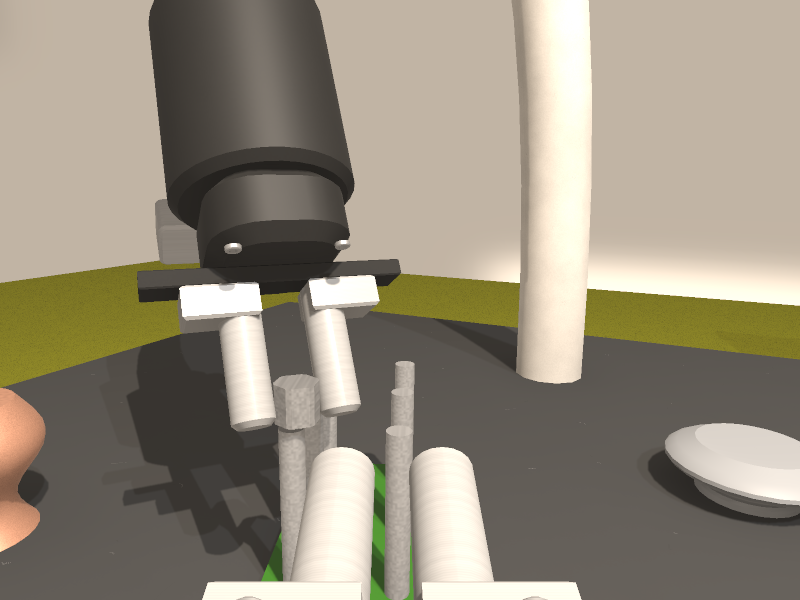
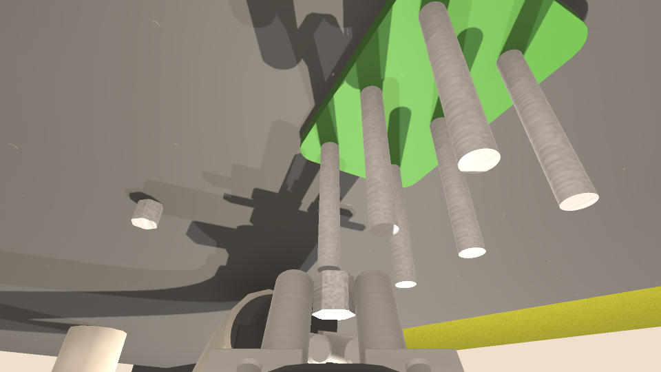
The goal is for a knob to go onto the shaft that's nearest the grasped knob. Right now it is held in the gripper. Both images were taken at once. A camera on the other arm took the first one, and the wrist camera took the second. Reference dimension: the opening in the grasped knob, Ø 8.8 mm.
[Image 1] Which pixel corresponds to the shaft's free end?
(291, 427)
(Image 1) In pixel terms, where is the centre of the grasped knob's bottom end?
(297, 421)
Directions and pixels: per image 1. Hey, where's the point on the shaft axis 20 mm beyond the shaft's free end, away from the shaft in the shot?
(289, 367)
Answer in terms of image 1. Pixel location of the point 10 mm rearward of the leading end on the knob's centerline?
(296, 391)
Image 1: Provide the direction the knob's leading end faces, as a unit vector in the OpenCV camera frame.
[-0.01, 0.98, 0.21]
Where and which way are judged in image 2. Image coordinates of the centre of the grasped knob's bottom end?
(333, 276)
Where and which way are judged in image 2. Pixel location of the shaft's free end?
(328, 270)
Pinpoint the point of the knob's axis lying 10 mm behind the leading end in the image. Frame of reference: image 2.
(333, 304)
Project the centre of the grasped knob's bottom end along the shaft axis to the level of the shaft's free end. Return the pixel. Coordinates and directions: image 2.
(333, 270)
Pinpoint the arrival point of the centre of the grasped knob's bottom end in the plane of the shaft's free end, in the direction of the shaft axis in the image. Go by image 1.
(297, 427)
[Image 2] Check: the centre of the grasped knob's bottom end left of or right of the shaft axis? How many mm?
right, 2 mm
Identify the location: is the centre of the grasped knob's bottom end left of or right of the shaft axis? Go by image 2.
right
